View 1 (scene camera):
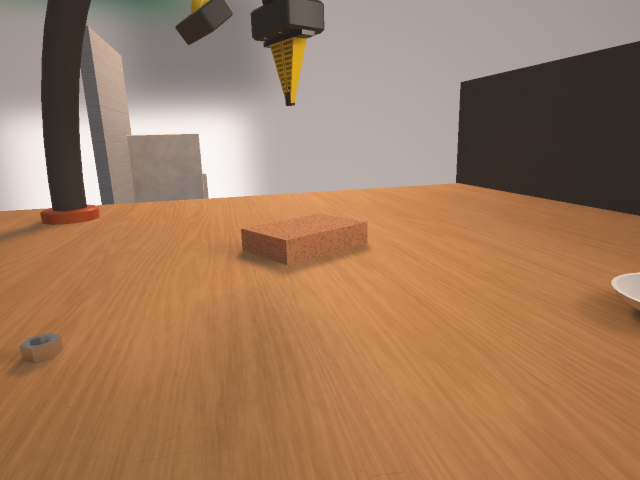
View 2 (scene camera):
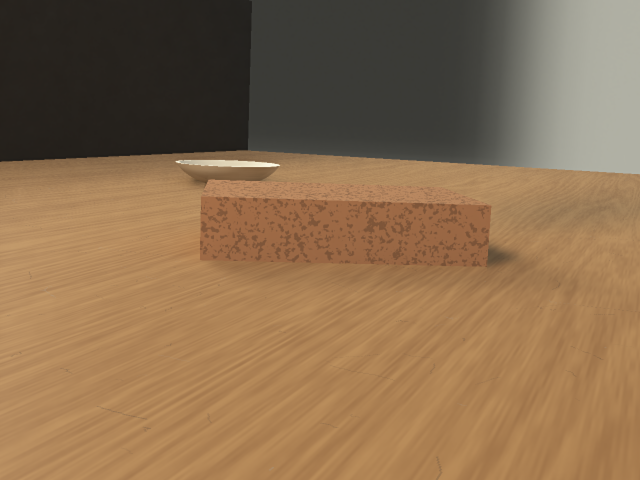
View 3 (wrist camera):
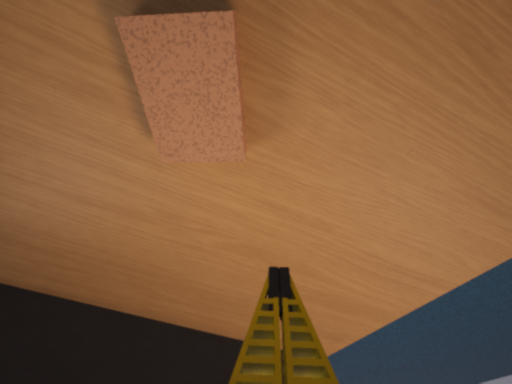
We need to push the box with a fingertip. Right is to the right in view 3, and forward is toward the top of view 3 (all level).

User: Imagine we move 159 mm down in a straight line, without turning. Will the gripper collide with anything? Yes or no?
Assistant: No
